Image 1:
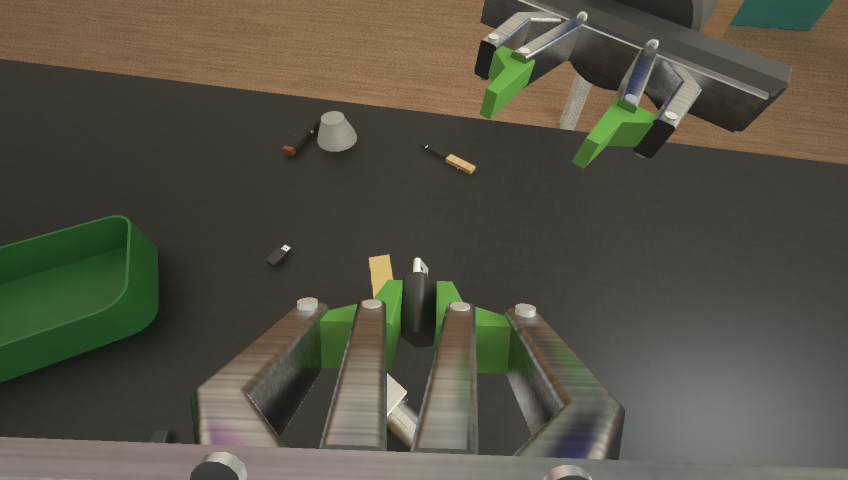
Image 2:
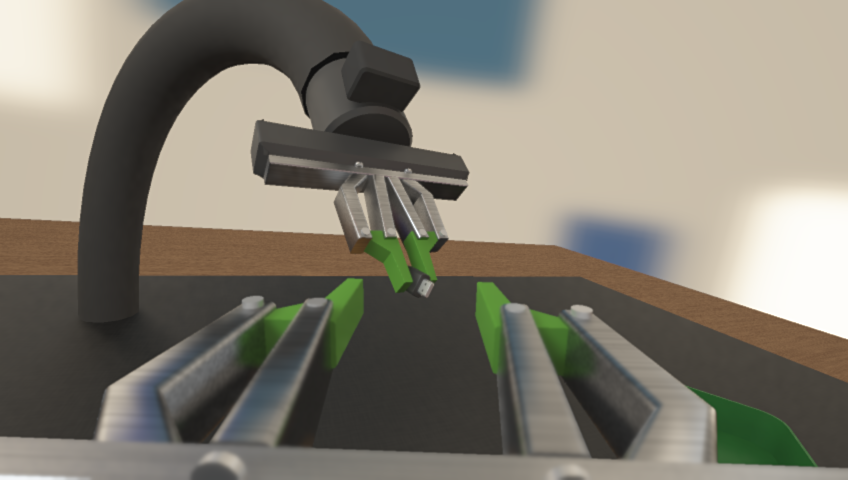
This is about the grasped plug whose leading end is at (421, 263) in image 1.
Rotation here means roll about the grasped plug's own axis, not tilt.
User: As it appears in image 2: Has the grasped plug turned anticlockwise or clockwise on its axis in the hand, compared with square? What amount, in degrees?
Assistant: 24° clockwise
